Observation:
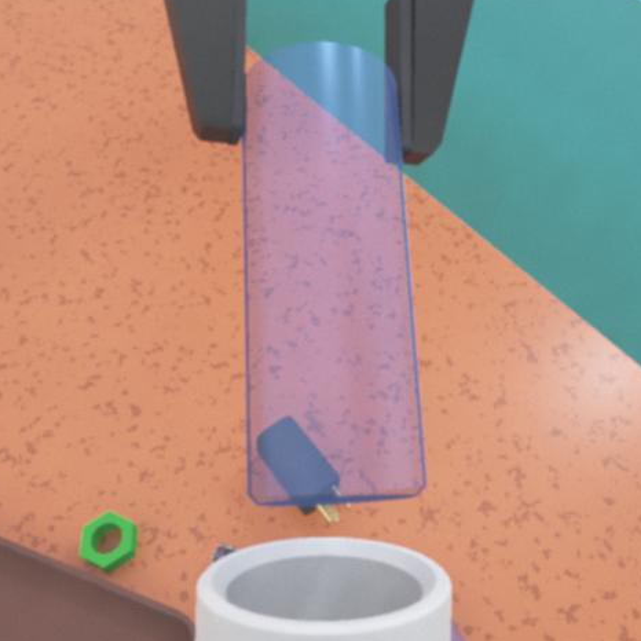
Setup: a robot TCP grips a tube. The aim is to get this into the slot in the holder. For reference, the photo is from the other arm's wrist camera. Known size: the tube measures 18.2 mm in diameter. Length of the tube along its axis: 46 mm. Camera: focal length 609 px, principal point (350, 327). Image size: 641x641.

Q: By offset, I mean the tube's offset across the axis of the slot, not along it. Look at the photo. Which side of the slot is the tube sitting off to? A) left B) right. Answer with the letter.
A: B
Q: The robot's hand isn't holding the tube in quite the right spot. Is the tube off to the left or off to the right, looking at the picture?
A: It's off to the right.
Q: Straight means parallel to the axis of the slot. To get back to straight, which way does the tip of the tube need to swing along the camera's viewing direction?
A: Away from the camera
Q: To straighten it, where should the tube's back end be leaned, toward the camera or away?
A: It should be leaned toward the camera.
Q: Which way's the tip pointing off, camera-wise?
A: Toward the camera.
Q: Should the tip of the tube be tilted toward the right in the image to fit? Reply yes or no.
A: no
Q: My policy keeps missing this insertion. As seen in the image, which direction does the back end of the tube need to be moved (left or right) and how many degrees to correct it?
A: Right, 3 degrees
